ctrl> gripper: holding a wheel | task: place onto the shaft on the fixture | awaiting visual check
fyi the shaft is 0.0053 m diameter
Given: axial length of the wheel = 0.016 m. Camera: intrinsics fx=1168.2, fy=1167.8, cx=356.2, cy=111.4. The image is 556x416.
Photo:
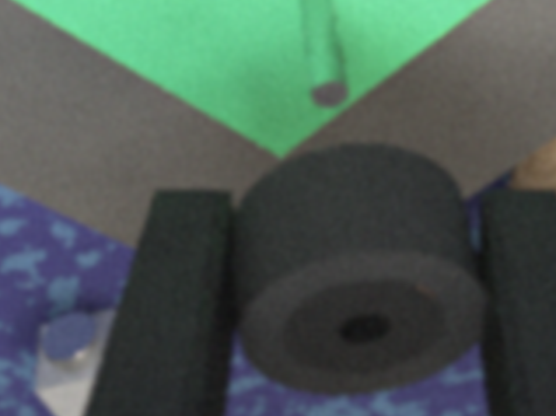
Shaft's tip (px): (330, 94)
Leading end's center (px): (348, 217)
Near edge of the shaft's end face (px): (328, 80)
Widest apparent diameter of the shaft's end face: 39 px
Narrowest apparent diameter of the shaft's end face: 27 px
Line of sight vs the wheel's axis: 51 deg
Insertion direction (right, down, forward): [-0.12, -0.71, 0.69]
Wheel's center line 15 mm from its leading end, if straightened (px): (363, 319)
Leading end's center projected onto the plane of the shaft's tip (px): (329, 88)
